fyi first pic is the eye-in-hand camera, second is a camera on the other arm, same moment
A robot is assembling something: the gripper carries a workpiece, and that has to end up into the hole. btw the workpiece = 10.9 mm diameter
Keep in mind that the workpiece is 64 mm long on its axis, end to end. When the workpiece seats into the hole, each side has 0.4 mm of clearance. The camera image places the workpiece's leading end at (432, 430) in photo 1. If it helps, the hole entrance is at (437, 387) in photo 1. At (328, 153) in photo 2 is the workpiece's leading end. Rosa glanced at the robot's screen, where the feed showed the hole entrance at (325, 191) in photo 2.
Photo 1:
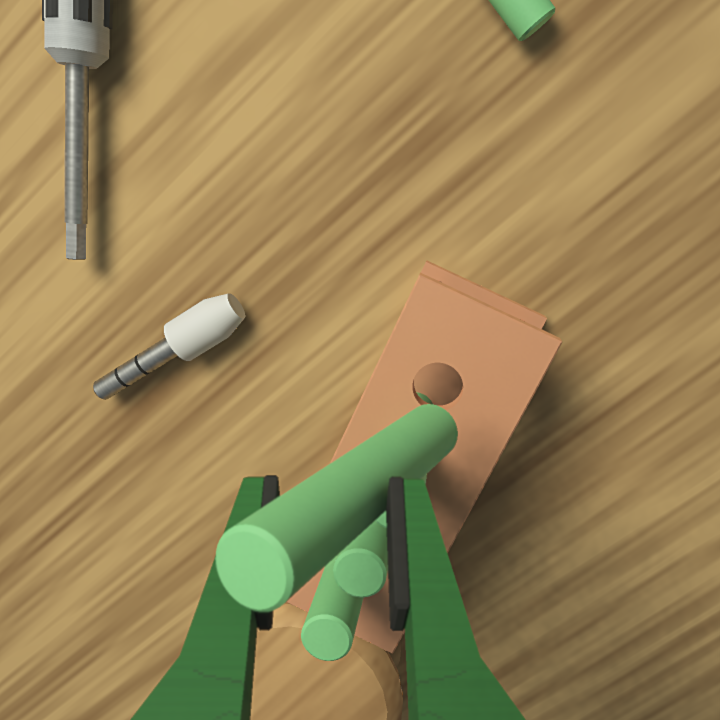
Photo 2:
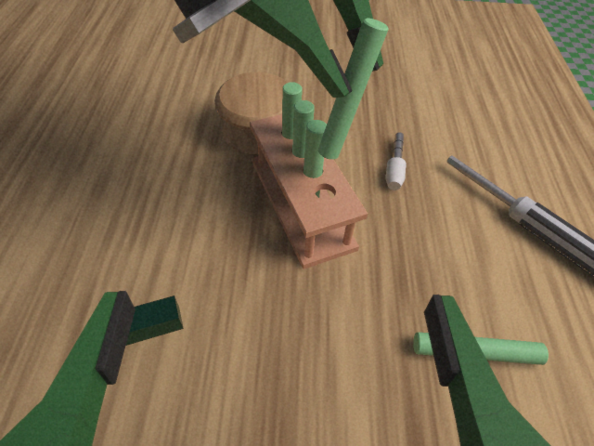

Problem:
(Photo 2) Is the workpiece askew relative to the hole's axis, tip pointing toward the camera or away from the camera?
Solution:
toward
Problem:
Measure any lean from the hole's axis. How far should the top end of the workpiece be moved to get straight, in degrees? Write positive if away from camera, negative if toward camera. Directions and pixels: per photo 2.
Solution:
-13°
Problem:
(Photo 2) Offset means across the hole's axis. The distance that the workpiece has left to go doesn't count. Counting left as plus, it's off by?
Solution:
1 mm
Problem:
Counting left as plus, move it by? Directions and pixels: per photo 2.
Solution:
-1 mm
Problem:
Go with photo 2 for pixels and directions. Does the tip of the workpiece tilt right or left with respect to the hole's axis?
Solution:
left
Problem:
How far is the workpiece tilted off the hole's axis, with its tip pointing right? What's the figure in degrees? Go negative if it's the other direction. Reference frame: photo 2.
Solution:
-12
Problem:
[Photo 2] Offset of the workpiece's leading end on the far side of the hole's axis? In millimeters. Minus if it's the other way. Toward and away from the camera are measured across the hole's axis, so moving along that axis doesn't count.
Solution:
+1
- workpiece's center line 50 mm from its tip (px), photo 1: (308, 525)
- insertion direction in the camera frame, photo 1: [0.14, -0.22, 0.97]
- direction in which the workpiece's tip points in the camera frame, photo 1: [0.42, -0.17, 0.89]
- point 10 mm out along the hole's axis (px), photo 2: (326, 179)
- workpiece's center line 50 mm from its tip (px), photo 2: (363, 56)
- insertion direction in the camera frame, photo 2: [-0.03, 0.60, 0.80]
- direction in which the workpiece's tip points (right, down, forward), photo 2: [-0.26, 0.72, 0.64]
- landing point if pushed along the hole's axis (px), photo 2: (323, 190)
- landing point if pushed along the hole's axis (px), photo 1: (436, 393)
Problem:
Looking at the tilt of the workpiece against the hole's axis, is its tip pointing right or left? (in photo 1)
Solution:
right
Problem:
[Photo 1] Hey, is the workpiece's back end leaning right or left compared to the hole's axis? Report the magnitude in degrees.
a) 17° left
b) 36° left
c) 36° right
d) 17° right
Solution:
a
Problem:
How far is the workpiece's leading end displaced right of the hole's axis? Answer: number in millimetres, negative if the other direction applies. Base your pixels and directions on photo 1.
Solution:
0
